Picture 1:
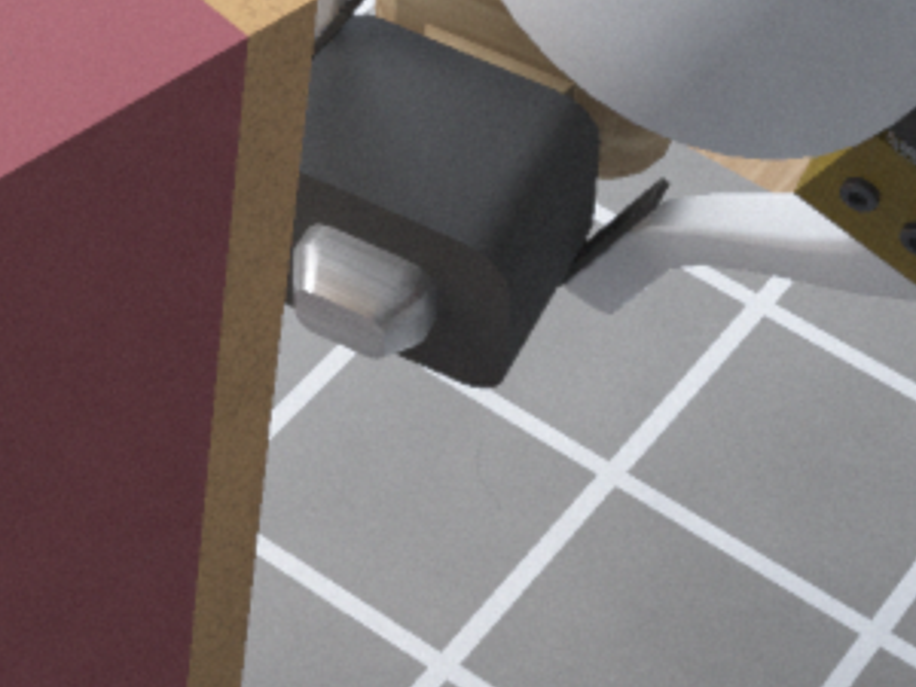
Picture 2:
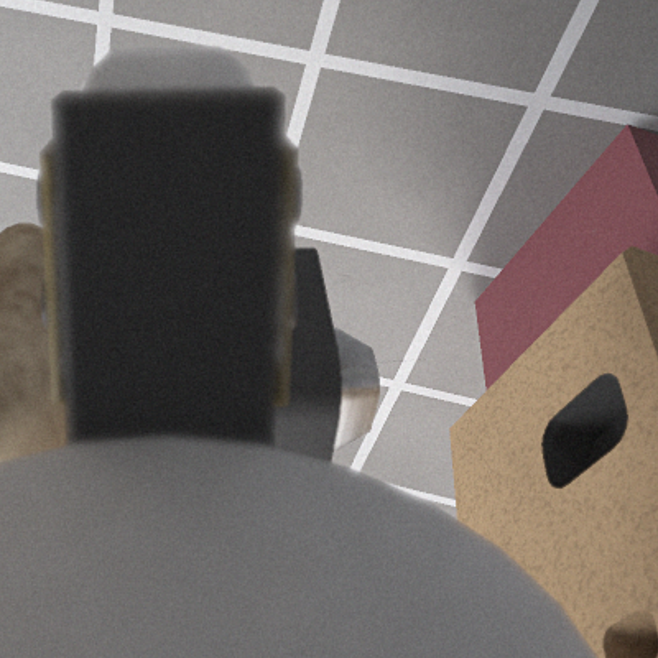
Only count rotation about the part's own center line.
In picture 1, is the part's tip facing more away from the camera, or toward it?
Toward
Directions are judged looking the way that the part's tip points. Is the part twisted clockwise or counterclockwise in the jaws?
Clockwise
